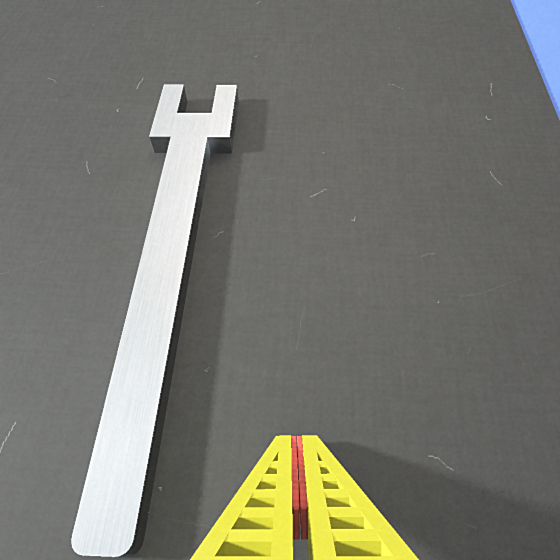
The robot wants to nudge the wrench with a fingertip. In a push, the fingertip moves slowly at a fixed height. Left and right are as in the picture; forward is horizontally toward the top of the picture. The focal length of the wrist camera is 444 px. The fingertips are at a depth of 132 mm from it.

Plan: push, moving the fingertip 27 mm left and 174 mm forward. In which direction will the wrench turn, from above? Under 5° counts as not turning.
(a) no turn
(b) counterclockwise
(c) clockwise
a
